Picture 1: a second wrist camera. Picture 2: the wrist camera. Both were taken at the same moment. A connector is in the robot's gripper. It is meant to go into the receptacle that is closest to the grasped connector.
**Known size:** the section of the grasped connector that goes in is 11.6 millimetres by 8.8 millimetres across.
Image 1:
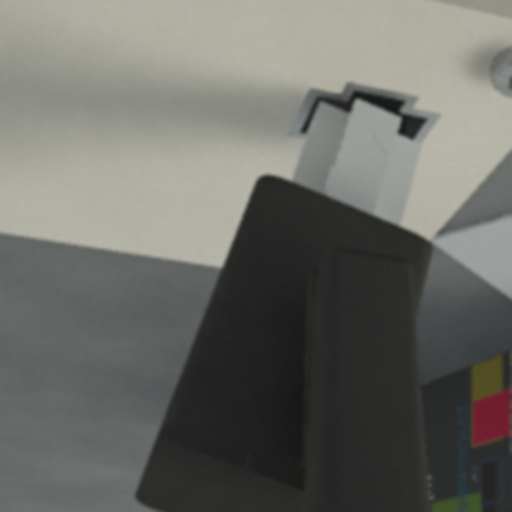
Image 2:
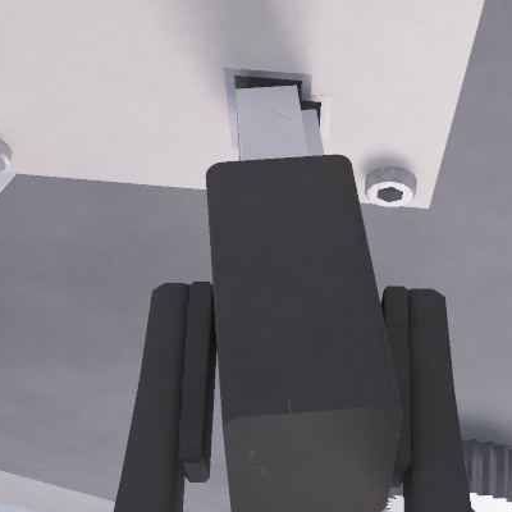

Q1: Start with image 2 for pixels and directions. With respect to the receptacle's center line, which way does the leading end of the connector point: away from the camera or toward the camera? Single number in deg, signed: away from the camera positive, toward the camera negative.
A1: 16

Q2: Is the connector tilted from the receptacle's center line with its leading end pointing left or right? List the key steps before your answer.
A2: Leading end at (266, 129)
30 mm back along its center line: (293, 335)
If it were straight, that would be at (235, 374)
The difference has a component of 50.9 px right
At about 10.22 px/mm, that's 50.9 / 10.22 = 5.0 mm
Its tail end leans asin(5.0 / 30) = 10° that way, so its leading end points left
Answer: Left
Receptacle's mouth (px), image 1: (362, 125)
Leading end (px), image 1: (361, 142)
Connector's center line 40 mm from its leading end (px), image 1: (260, 460)
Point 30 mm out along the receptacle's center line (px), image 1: (351, 389)
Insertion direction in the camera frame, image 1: [0.05, -0.96, 0.28]
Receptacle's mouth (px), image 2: (269, 113)
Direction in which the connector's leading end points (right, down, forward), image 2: [-0.09, -0.81, 0.58]
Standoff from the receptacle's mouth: 2.2 mm
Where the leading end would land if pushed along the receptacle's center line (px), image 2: (269, 113)
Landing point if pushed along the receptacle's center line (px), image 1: (362, 125)
